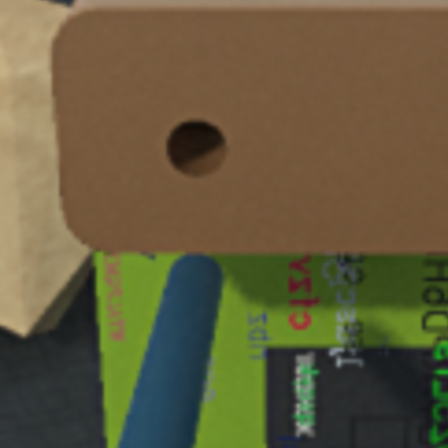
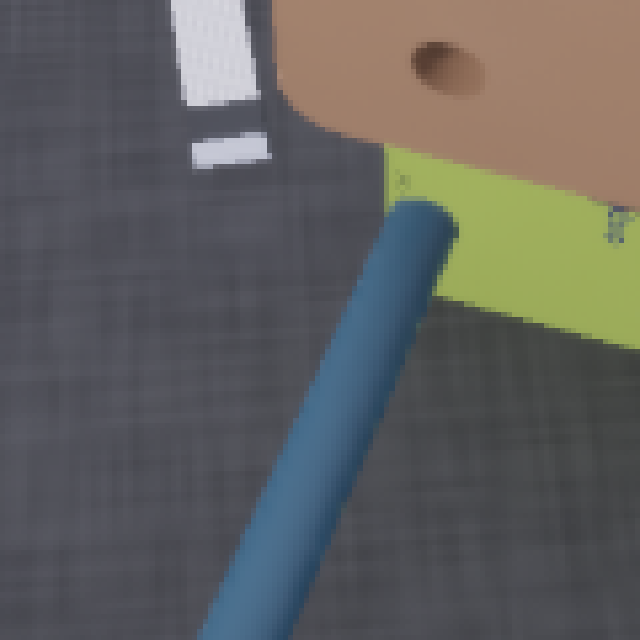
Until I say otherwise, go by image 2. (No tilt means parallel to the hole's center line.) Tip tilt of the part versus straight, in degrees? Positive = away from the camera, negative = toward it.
+5.1°
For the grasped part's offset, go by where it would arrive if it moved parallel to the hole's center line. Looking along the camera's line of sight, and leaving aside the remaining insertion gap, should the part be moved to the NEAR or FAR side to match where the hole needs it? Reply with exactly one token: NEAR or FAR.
NEAR
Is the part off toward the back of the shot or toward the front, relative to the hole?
Toward the back
